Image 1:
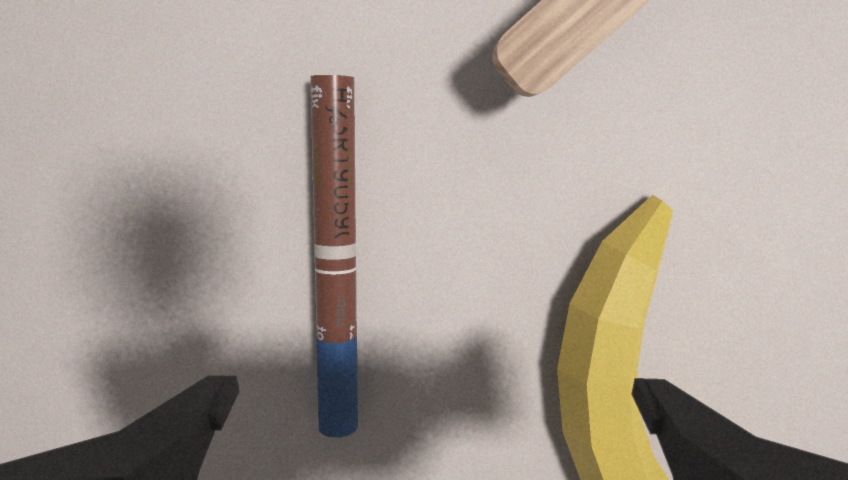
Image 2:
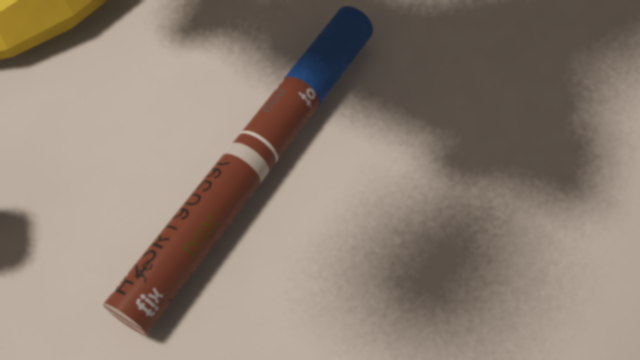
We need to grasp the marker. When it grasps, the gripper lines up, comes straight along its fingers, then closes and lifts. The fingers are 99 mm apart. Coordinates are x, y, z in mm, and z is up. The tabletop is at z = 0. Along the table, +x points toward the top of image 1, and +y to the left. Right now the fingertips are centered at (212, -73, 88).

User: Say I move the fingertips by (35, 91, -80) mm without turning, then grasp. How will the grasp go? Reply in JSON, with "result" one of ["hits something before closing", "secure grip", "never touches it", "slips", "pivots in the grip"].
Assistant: {"result": "hits something before closing"}

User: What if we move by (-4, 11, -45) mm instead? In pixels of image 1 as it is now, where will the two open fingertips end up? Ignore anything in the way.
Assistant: (254, 334) and (551, 336)

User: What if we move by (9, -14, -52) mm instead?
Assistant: (330, 290) and (621, 291)
